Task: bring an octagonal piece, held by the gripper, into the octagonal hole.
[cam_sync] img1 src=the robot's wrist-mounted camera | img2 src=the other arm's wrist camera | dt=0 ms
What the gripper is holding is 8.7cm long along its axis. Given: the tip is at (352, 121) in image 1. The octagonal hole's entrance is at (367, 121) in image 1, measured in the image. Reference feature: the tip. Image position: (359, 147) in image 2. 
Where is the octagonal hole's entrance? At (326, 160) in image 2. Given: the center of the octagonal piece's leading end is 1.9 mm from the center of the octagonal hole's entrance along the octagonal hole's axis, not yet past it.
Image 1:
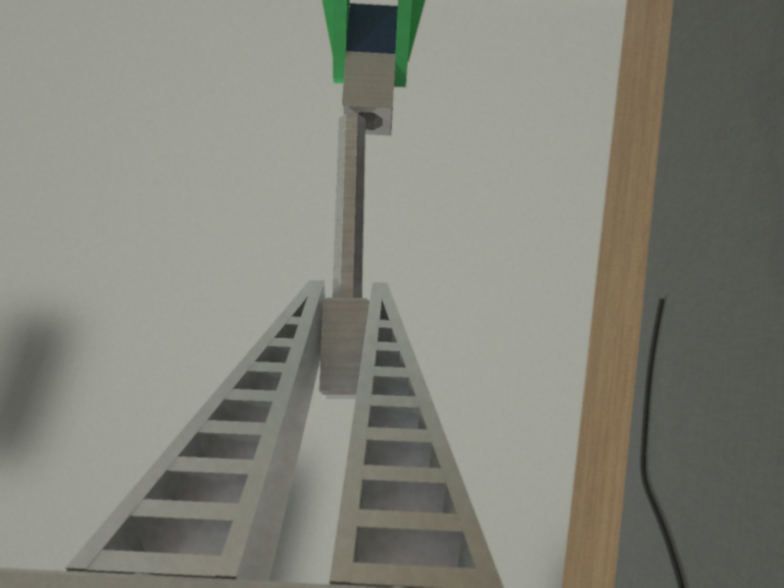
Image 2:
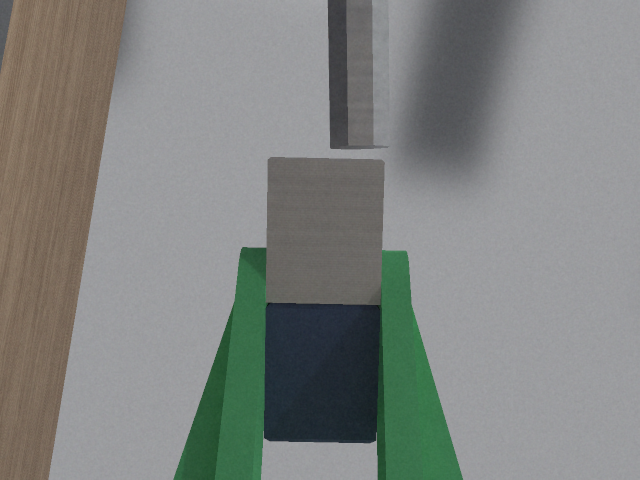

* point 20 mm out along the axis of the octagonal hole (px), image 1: (364, 176)
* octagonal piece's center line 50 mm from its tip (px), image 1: (348, 268)
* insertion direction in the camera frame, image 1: [0.04, -0.96, 0.28]
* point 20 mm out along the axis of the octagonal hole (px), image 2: (329, 23)
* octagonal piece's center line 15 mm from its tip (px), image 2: (358, 42)
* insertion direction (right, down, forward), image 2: [-0.02, 1.00, 0.08]
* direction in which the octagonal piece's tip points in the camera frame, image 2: [0.02, 1.00, 0.08]
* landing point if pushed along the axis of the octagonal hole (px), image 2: (358, 160)
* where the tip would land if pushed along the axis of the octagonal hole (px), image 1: (352, 116)
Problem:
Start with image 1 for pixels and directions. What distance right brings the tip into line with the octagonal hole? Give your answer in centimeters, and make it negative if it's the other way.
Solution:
0.49
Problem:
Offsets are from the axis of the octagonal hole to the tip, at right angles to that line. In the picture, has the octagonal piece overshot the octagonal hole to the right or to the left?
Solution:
It has overshot to the left.
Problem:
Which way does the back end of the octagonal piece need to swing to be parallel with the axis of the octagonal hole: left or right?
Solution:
left
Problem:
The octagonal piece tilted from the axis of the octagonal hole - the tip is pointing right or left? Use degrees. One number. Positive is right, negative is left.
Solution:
-2.2
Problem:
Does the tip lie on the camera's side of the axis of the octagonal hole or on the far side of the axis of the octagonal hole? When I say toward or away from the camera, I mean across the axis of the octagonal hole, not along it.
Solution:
camera's side
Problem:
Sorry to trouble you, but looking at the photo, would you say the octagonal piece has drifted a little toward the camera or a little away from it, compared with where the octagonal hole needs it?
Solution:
toward
